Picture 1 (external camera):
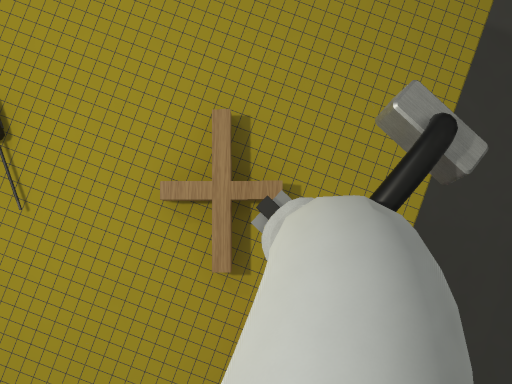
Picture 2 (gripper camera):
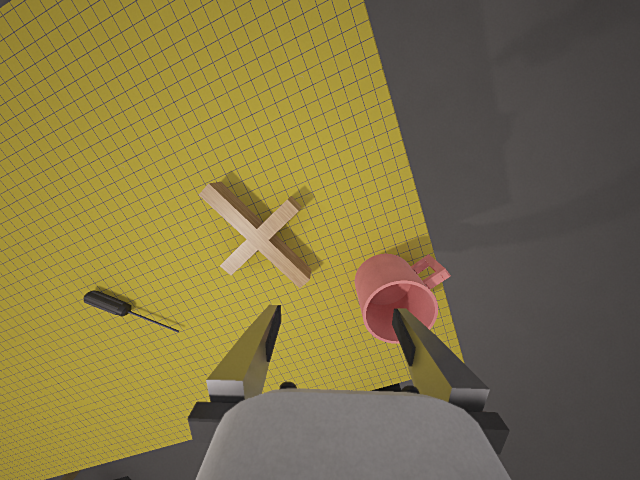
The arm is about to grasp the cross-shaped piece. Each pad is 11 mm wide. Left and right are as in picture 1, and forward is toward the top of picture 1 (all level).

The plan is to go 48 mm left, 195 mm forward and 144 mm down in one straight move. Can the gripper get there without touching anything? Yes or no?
Yes
